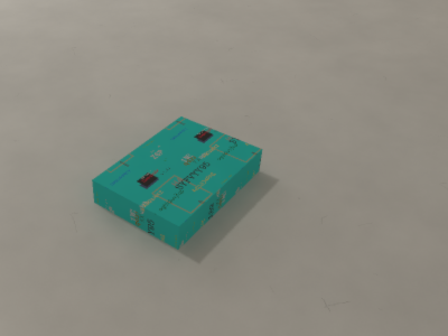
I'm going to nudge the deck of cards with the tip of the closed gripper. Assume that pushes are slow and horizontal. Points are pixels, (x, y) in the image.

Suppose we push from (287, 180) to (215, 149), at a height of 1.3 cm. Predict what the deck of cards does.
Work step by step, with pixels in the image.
In the image, it goes mostly left.
The center of mass is at (179, 175).
The push's line passes above the center of mass.
Pushing left, above the center of mass, turns it counterclockwise.
Answer: It slides, and turns counterclockwise by about 35° (seen from above).
